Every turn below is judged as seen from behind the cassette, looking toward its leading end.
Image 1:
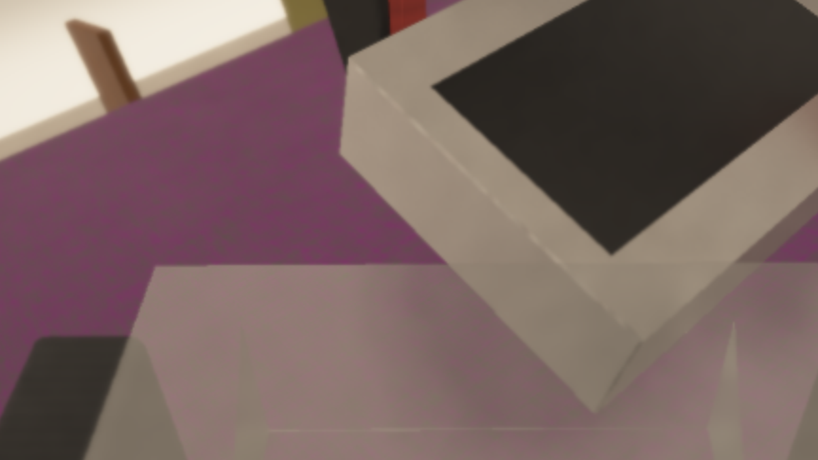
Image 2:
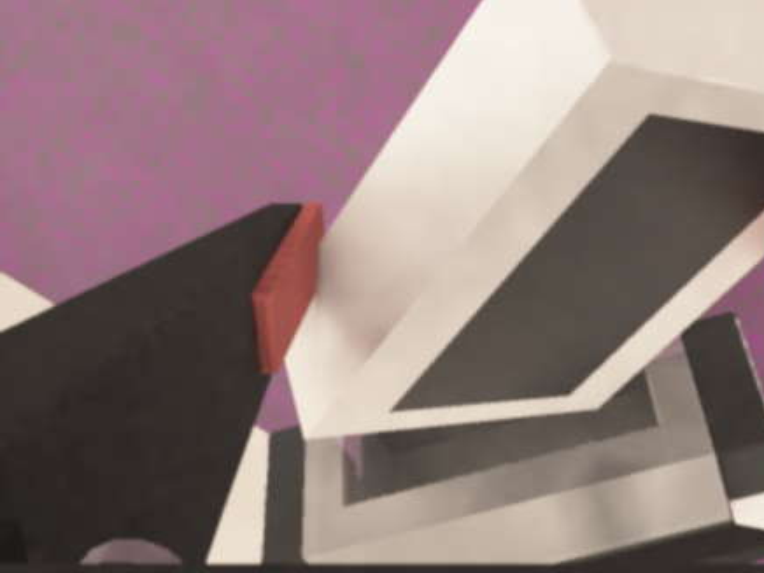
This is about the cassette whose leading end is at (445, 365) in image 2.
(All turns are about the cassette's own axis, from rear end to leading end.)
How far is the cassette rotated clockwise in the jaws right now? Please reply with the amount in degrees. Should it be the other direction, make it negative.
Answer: -25
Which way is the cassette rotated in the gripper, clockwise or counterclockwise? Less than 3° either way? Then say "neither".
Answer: counterclockwise
